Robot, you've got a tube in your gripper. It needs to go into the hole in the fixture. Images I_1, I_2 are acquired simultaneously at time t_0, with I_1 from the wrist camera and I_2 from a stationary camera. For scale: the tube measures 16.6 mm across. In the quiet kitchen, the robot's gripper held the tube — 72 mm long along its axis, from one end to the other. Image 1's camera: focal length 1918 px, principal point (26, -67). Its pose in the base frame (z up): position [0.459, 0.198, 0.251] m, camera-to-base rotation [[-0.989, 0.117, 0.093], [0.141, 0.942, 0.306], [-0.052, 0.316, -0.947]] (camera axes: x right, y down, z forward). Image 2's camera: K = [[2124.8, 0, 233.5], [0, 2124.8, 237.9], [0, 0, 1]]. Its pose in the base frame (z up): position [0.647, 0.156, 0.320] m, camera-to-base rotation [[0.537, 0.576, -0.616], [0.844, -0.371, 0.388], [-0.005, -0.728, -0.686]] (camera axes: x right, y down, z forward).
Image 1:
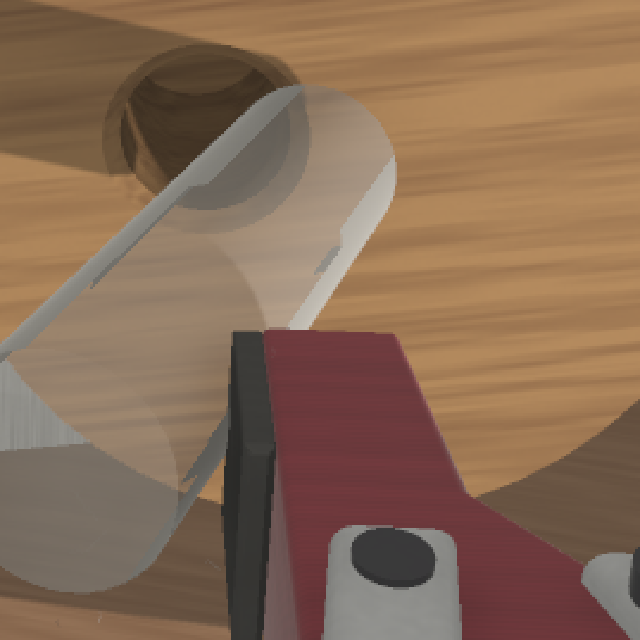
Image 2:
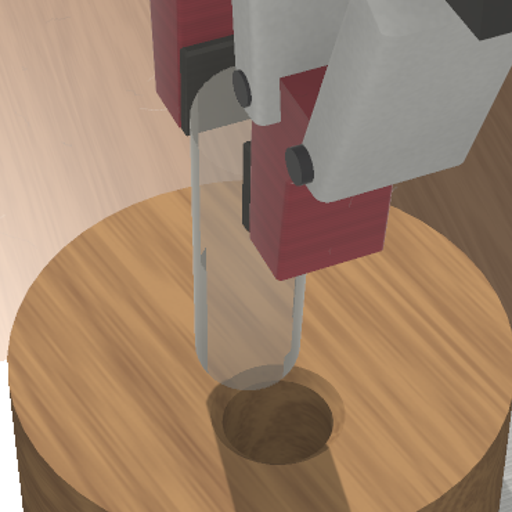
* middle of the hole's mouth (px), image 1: (206, 140)
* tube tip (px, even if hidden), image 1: (314, 164)
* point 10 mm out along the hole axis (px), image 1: (209, 183)
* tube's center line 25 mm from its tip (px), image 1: (247, 243)
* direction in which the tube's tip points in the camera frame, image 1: [0.37, -0.16, 0.91]
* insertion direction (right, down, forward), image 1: [0.05, -0.32, 0.95]
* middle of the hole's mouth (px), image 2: (277, 413)
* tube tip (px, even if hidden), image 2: (247, 344)
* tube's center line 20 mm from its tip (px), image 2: (249, 290)
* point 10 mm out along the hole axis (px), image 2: (278, 369)
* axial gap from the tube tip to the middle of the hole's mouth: 6.0 mm
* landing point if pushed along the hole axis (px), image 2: (247, 370)
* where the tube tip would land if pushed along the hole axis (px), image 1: (309, 138)
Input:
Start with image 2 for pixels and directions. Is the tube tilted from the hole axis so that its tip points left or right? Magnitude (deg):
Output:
0.9° left
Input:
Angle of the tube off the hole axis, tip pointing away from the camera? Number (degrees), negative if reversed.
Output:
20.3
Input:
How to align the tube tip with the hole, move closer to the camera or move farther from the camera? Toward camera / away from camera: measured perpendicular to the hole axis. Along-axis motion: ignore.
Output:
closer
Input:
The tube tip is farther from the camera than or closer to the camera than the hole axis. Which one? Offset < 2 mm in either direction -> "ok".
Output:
farther
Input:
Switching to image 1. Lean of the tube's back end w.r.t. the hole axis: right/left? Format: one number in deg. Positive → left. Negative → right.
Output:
17.0
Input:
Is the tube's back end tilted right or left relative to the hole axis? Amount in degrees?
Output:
17.0° left
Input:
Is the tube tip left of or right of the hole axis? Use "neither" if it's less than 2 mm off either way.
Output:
right
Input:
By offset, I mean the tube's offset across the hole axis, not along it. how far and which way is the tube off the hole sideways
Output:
10.4 mm right
